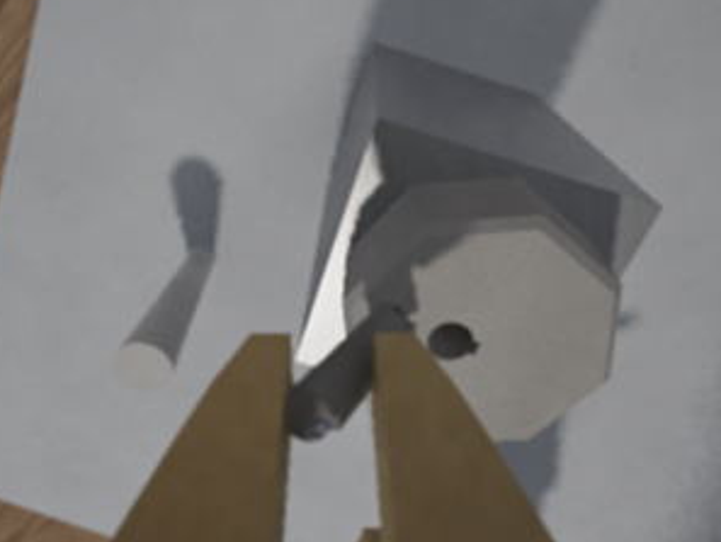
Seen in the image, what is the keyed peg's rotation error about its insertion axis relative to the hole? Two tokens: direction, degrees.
anticlockwise 16

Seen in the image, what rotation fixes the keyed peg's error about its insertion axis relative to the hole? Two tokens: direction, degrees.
clockwise 16

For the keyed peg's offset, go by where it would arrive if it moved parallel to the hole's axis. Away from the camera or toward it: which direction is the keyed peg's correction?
Away from the camera.

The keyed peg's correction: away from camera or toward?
Away from the camera.

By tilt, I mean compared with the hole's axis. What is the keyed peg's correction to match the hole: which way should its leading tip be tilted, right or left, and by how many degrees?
Left, 17 degrees

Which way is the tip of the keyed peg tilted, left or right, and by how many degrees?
Right, 17 degrees

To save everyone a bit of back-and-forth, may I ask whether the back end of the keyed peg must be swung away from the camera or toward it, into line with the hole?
Away

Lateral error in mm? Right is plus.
-10.6 mm

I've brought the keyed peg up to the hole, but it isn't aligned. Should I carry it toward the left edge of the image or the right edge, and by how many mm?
The right edge, 10.6 mm

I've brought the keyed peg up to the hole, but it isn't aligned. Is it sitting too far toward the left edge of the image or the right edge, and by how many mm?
The left edge, 10.6 mm
